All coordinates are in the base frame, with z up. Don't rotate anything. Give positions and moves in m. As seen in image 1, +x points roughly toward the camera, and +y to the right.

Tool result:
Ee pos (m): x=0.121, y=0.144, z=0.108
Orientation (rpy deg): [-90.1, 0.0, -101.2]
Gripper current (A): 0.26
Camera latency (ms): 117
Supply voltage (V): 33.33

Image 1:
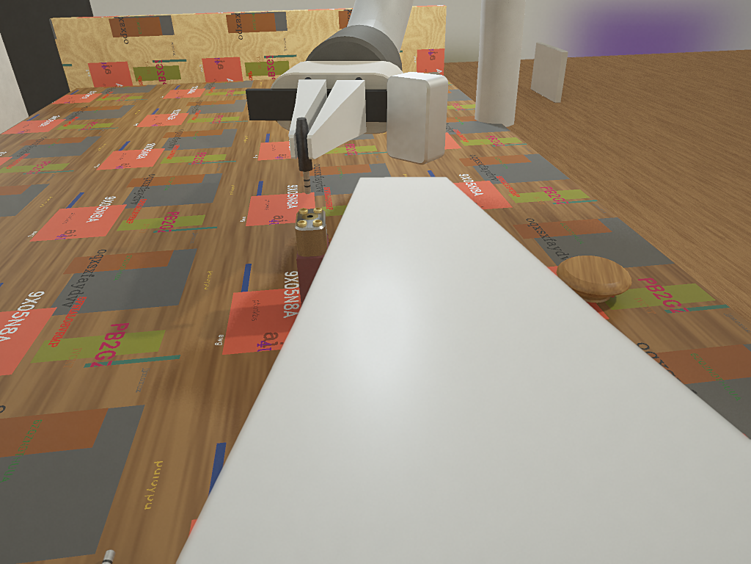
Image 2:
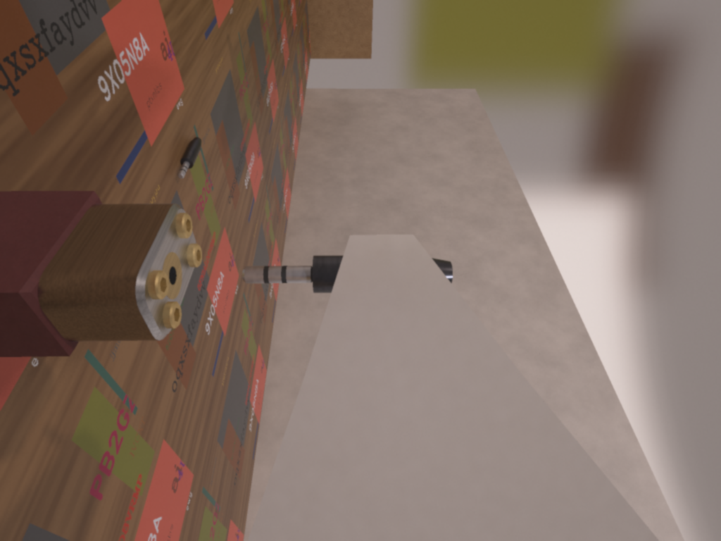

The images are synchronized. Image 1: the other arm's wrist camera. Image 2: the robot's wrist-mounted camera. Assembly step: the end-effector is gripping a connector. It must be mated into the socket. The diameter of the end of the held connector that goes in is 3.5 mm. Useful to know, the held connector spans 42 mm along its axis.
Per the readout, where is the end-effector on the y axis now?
0.144
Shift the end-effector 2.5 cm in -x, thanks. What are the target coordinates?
x=0.096, y=0.144, z=0.108
